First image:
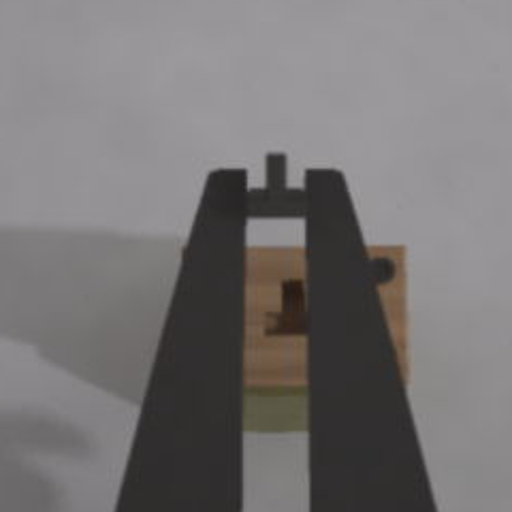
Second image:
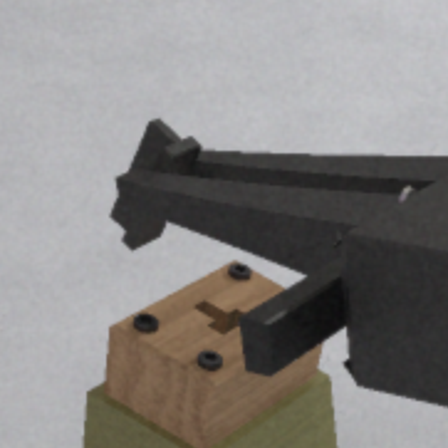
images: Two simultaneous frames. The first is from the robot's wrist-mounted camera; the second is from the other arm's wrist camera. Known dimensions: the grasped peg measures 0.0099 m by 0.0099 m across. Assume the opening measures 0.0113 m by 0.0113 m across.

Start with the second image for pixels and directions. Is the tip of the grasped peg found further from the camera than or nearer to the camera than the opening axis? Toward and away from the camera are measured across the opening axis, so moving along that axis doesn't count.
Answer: further
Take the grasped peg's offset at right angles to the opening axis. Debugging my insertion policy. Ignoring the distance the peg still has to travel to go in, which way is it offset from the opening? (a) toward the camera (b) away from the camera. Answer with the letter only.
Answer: b
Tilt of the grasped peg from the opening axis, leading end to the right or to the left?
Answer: left
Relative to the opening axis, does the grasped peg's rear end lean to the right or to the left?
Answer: right
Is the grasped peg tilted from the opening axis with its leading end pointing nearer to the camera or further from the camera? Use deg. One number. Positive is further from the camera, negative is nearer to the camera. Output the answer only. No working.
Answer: 10.2
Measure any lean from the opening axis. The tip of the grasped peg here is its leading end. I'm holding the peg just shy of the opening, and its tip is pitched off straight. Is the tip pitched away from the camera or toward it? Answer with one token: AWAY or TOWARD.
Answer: AWAY
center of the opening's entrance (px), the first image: [292, 307]
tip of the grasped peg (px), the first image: [275, 178]
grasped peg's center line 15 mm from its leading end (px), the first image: [275, 182]
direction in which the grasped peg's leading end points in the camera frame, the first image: [0.00, -0.01, 1.00]
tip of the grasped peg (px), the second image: [129, 230]
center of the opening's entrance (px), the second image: [218, 314]
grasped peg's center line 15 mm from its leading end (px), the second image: [151, 181]
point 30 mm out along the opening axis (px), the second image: [236, 197]
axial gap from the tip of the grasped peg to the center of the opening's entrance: 10.9 mm
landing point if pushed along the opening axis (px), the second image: [125, 271]
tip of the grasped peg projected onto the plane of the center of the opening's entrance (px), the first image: [275, 191]
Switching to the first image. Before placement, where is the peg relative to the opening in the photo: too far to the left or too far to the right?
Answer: It's too far to the left.
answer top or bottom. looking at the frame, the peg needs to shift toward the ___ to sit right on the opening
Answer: bottom
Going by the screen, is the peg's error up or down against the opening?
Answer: The error is up on the screen.
